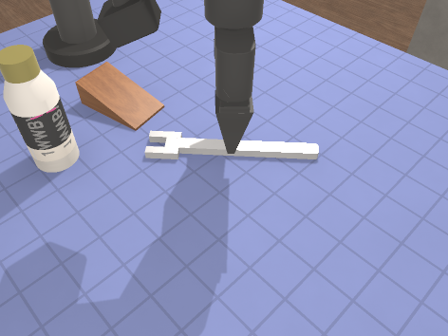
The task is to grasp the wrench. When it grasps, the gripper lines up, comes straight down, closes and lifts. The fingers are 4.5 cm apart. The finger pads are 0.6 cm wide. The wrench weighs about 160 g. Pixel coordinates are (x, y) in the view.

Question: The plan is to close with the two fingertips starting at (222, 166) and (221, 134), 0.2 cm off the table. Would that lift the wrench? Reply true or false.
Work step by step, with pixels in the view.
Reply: Way in: clear.
The fingers overlap it by 0.6 cm from their tips.
Width at the pads: 1.3 cm
Once gripped, the pads press on it head-on.
Weight: about 160 g
Center of mass: (224, 147), 0.2 cm horizontally from the middle of where it's gripped
The pads can hold that.
Answer: true
